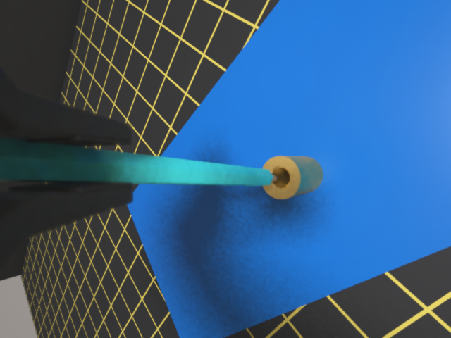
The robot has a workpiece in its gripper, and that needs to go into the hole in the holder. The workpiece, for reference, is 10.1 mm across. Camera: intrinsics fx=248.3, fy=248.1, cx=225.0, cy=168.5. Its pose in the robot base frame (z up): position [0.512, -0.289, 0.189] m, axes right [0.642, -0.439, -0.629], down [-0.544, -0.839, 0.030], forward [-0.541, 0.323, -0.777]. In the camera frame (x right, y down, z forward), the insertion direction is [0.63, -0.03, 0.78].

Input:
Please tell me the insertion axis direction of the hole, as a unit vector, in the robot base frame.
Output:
[0.00, 0.00, -1.00]

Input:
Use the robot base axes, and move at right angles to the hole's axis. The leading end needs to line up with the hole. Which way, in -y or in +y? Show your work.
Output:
Move down in the image ≈ -0.3 mm, along [-0.42, -0.91, 0.00]
Move away from the camera ≈ 3.3 mm, along [-0.91, 0.42, 0.00]
y: -0.3 × -0.91 + 3.3 × 0.42 = 1.7 mm
So: +y

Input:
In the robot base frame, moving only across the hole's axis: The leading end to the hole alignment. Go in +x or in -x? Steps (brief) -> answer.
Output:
Move down in the image ≈ -0.3 mm, along [-0.42, -0.91, 0.00]
Move away from the camera ≈ 3.3 mm, along [-0.91, 0.42, 0.00]
x: -0.3 × -0.42 + 3.3 × -0.91 = -2.9 mm
So: -x

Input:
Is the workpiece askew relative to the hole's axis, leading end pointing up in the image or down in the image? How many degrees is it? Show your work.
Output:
Leading end at [276, 178]
50 mm back along its center line: [224, 175]
If it were straight, that would be at [224, 185]
The difference has a component of 10.1 px up in the image
At about 2.22 px/mm, that's 10.1 / 2.22 = 4.5 mm
Its tail end leans asin(4.5 / 50) = 5° that way, so its leading end points down in the image
So: down, 5 degrees

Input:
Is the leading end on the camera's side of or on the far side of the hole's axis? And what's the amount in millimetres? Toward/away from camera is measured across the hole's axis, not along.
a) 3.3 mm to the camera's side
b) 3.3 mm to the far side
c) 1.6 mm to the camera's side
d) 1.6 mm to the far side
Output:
a

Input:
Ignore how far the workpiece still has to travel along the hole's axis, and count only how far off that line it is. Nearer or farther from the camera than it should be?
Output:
nearer
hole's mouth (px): [279, 177]
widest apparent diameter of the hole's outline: 20 px
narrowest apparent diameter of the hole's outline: 18 px
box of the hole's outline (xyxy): [270, 167, 289, 187]
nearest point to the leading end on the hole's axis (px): [272, 178]
